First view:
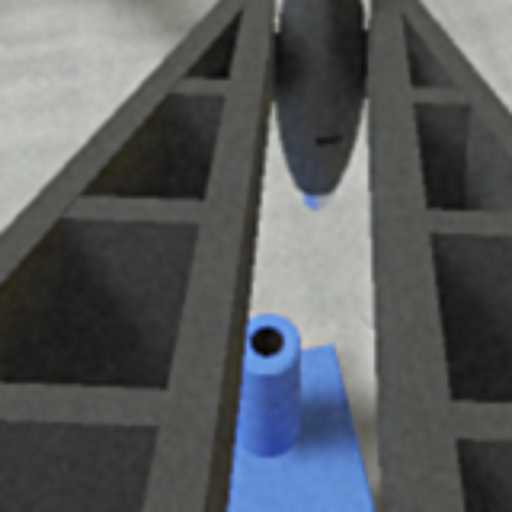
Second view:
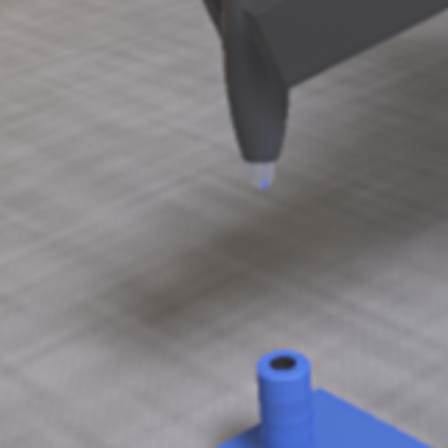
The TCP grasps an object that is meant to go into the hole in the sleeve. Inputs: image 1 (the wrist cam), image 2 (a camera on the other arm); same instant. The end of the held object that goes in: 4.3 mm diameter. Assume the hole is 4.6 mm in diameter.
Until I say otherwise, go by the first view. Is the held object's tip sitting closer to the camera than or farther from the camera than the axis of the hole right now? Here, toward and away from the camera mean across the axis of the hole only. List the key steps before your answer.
The first view: lower end at (315, 202), hole at (267, 341)
The second view: lower end at (262, 185), hole at (282, 363)
Let g be the gap along the axis, d the offset away from the first view's camera, and s the offset to the right in the first view
s ≈ 5.9 mm
In the first view it looks 14.3 mm out along the axis: 0.57 g + 0.82 d - 0.02 s = 14.3
In the second view it looks 27.0 mm out along the axis: 0.84 g - 0.28 d + 0.47 s = 27.0
Solving: g = 28.2 mm, d = -2.0 mm
Answer: Closer
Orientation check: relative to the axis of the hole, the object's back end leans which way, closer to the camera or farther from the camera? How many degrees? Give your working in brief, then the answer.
Lower end at (315, 202)
30 mm back along its center line: (322, 12)
If it were straight, that would be at (317, 4)
The difference has a component of 7.8 px closer to the camera
At about 6.77 px/mm, that's 7.8 / 6.77 = 1.2 mm
Its back end leans asin(1.2 / 30) = 2° that way, so its lower end points farther from the camera
Answer: 2° closer
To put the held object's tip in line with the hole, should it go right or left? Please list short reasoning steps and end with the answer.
Lower end at (315, 202), hole at (267, 341)
Gap along the axis ≈ 28.3 mm
Pushed straight in, it lands at (314, 355)
Its miss has a component of 46.9 px right
Scale that way ≈ 7.96 px/mm
Offset = 46.9 / 7.96 = 5.9 mm
Answer: Left
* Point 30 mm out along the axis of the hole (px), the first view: (264, 178)
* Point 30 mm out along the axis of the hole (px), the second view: (271, 191)
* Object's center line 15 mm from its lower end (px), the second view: (258, 91)
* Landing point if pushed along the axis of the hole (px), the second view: (273, 343)
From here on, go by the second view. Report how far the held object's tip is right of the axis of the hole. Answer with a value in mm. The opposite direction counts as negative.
-1.3
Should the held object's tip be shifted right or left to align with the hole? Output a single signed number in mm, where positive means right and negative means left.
+1.3
